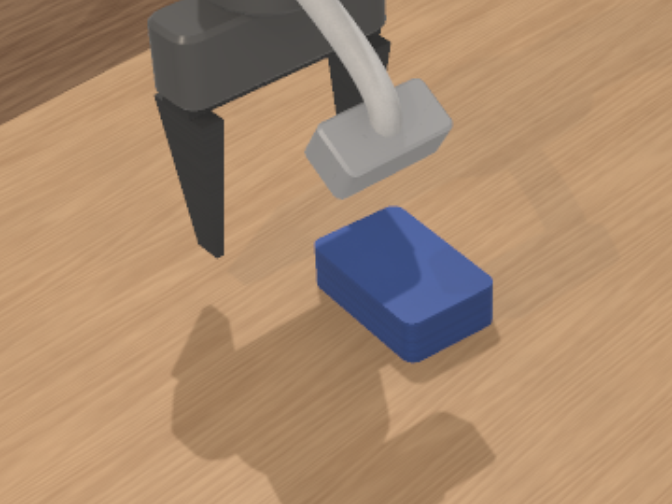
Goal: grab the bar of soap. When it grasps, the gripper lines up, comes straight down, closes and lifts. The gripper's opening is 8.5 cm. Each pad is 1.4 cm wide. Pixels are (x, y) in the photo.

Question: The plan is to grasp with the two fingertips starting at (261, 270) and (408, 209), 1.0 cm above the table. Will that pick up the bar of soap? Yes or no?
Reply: No
